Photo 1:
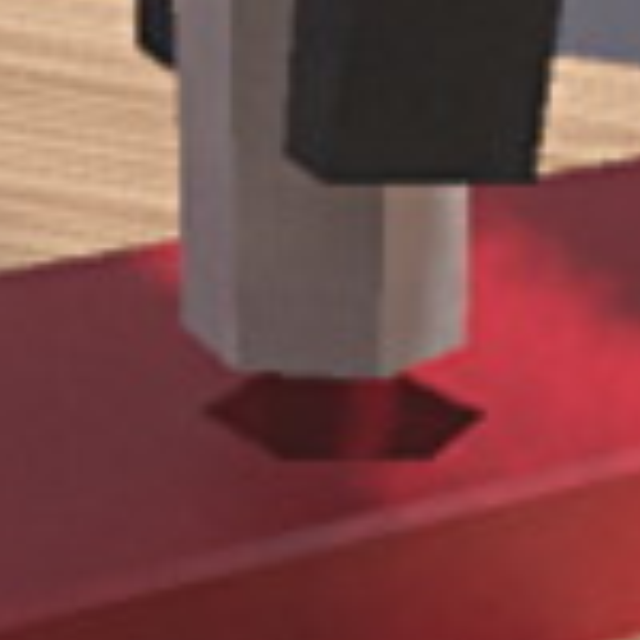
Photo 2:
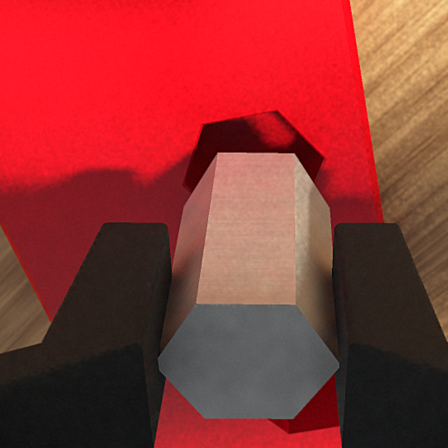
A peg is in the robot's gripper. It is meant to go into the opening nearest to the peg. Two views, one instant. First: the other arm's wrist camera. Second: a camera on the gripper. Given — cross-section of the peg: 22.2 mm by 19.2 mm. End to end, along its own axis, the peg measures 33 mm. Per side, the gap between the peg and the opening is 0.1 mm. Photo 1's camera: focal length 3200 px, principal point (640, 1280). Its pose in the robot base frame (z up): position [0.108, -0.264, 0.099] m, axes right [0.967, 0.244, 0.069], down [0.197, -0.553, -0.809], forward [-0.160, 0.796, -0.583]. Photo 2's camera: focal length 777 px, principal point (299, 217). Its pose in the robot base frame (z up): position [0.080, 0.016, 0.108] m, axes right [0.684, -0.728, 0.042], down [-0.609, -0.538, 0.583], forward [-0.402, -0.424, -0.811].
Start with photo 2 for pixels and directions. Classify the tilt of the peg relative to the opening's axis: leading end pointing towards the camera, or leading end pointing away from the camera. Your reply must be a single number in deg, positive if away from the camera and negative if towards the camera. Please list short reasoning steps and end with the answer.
Leading end at (256, 207)
30 mm back along its center line: (248, 349)
If it were straight, that would be at (256, 348)
The difference has a component of 0.3 px away from the camera
At about 5.89 px/mm, that's 0.3 / 5.89 = 0.1 mm
Its back end leans asin(0.1 / 30) = 0° that way
So: 0

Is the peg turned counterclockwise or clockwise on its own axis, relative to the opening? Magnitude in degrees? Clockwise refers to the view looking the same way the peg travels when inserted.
Clockwise, 12°

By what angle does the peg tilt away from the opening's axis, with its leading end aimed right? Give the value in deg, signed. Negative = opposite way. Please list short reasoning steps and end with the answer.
Leading end at (256, 207)
30 mm back along its center line: (248, 349)
If it were straight, that would be at (256, 348)
The difference has a component of 7.7 px left
At about 8.27 px/mm, that's 7.7 / 8.27 = 0.9 mm
Its back end leans asin(0.9 / 30) = 2° that way, so its leading end points right
So: 2

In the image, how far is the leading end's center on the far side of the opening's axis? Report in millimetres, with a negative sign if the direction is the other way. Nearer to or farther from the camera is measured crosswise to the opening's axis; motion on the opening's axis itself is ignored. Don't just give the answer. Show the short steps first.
Photo 2: leading end at (256, 207), opening at (253, 172)
Photo 1: leading end at (323, 334), opening at (344, 411)
Let g be the gap along the axis, d the offset away from photo 2's camera, and s the offset to the right in photo 2
s ≈ 0.5 mm
In photo 2 it looks 5.3 mm out along the axis: 0.53 g + 0.85 d = 5.3
In photo 1 it looks 5.8 mm out along the axis: 0.93 g - 0.14 d - 0.33 s = 5.8
Solving: g = 6.7 mm, d = 2.0 mm
So: 2.0

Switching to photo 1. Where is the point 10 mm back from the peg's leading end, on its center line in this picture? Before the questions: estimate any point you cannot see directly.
(323, 205)

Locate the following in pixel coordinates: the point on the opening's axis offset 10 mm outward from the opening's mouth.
(346, 288)

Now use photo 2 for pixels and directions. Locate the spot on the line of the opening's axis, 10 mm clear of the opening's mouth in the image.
(253, 208)

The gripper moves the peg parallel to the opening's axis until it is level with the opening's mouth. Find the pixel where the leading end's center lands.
(257, 183)

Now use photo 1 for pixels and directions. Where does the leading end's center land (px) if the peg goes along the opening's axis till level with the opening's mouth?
(322, 416)
